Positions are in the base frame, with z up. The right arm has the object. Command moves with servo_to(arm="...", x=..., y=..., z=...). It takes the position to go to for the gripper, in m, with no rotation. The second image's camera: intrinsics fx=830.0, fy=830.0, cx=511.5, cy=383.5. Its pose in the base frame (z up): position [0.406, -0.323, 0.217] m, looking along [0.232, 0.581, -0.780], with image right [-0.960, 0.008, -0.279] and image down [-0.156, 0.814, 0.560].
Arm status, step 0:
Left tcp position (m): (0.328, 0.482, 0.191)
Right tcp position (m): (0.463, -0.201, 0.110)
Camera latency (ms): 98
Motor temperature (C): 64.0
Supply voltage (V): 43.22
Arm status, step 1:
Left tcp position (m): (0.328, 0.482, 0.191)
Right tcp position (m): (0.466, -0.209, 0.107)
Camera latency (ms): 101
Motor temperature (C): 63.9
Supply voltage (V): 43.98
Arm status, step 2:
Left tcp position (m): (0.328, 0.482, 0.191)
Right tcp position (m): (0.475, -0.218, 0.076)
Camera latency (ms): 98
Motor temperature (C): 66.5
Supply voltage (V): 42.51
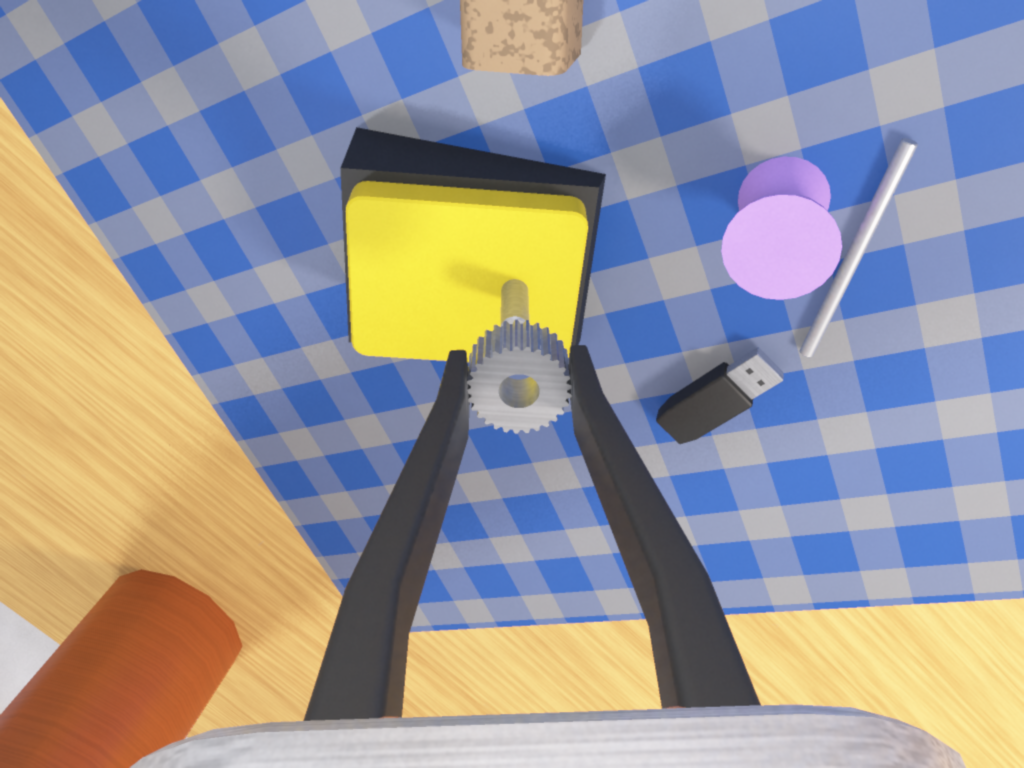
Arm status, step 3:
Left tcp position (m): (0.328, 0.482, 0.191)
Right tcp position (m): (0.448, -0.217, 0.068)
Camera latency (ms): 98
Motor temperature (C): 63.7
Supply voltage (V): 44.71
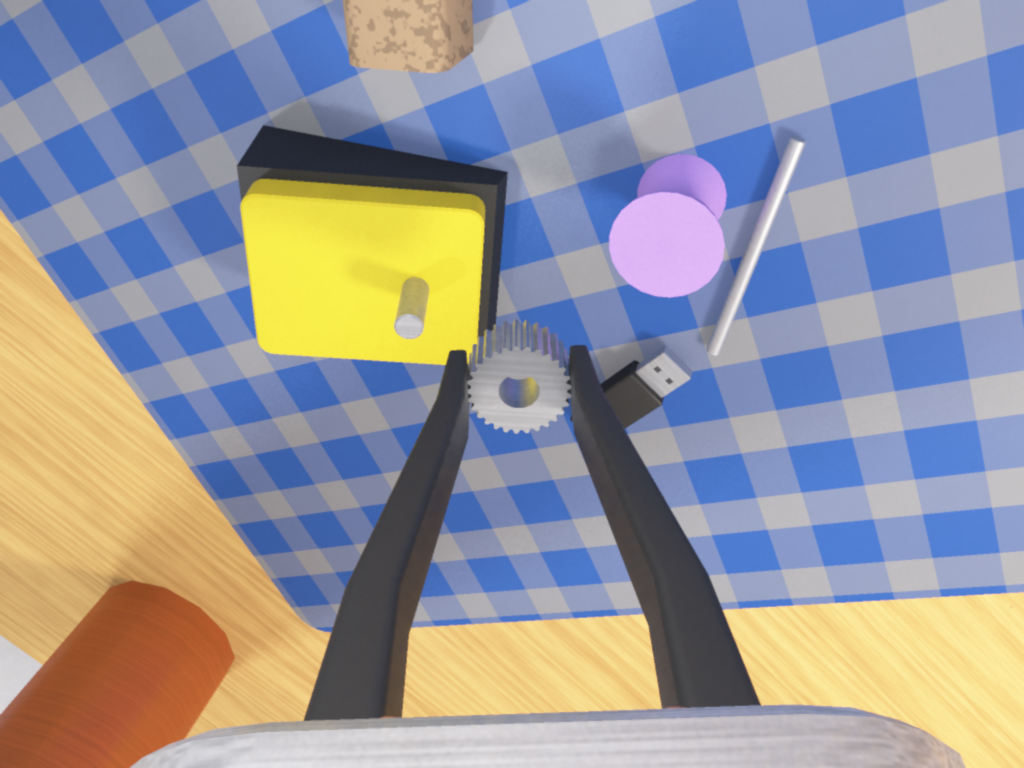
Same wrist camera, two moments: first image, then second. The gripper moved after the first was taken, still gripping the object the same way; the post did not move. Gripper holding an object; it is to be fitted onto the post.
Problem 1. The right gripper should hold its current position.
servo_to(arm="right", x=0.448, y=-0.217, z=0.068)
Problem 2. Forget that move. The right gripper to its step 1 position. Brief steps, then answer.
Now at (0.448, -0.217, 0.068)
Move by (0.018, 0.008, 0.039)
x: 0.448 + 0.018 = 0.466
y: -0.217 + 0.008 = -0.209
z: 0.068 + 0.039 = 0.107
=> servo_to(arm="right", x=0.466, y=-0.209, z=0.107)
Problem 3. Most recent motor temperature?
63.7 C
